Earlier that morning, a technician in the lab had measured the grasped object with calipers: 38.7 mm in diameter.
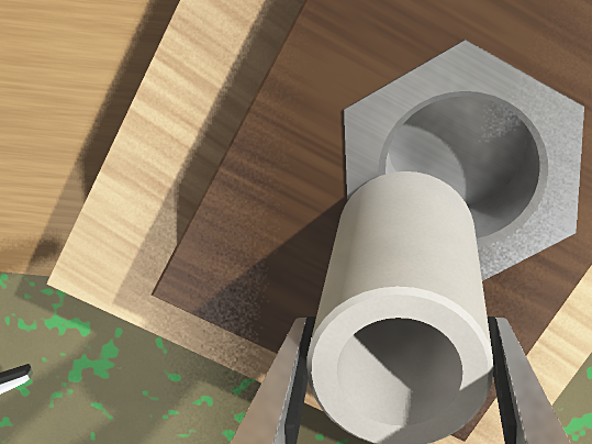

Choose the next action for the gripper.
Move the grasped object 17 mm right and 17 mm to the near side. Then push it straight in.
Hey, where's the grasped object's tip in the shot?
(406, 235)
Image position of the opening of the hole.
(463, 173)
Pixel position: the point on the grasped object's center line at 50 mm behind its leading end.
(401, 331)
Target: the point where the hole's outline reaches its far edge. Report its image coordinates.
(468, 242)
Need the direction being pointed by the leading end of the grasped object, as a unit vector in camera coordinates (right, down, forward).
[0.02, -0.32, 0.95]
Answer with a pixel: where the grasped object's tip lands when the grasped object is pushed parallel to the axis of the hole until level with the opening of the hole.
(406, 232)
